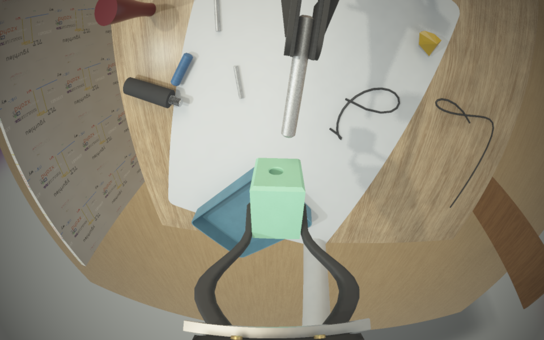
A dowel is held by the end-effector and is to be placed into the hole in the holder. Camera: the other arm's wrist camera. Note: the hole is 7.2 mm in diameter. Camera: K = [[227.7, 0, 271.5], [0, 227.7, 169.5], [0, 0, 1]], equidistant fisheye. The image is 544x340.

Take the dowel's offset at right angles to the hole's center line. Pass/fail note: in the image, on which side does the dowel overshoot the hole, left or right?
Right

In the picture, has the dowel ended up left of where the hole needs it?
No

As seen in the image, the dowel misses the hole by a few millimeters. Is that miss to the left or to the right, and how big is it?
To the right, 5.1 mm

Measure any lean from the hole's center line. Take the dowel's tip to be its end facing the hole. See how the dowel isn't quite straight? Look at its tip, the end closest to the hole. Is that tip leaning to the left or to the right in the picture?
Left
